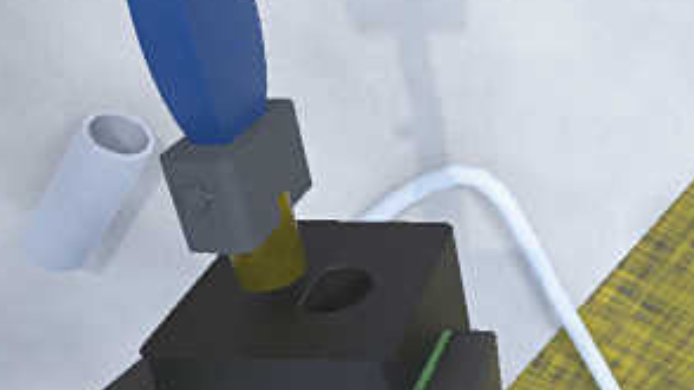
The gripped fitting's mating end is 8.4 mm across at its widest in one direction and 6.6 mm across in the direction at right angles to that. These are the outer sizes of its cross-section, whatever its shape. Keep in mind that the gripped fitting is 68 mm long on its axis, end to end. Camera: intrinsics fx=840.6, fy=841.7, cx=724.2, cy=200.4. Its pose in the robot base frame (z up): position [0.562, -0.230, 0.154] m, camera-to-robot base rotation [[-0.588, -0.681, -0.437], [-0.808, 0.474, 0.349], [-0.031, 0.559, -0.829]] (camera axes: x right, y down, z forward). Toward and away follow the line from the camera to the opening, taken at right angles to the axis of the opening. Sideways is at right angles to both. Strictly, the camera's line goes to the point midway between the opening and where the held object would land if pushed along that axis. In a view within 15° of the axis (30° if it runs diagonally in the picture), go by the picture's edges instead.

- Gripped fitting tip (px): [271, 273]
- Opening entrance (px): [333, 288]
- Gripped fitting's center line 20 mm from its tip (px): [231, 130]
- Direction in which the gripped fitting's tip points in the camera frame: [-0.03, 0.87, 0.49]
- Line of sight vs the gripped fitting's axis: 59°
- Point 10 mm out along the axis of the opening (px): [314, 224]
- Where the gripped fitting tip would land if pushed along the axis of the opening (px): [276, 287]
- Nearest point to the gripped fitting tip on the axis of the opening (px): [329, 275]
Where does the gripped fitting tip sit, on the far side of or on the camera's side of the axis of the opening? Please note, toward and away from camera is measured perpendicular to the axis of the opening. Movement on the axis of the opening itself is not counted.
Far side
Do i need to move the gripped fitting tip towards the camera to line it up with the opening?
Yes
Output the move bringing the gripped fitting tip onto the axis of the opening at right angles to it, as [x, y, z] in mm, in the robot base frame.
[-4.5, -5.8, -0.1]
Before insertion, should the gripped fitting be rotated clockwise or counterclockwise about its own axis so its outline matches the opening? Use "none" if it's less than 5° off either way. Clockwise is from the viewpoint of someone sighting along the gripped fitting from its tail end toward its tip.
none
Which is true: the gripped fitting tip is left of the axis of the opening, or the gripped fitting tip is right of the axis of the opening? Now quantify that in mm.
6.2 mm left
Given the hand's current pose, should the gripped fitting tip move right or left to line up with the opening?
Right
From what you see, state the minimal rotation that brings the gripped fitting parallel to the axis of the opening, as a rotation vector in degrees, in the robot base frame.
[-2, -2, 0]
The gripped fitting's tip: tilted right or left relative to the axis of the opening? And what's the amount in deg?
2° left
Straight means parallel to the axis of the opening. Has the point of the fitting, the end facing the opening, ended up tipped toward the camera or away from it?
Toward the camera
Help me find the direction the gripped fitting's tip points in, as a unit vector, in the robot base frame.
[-0.79, 0.61, 0.08]
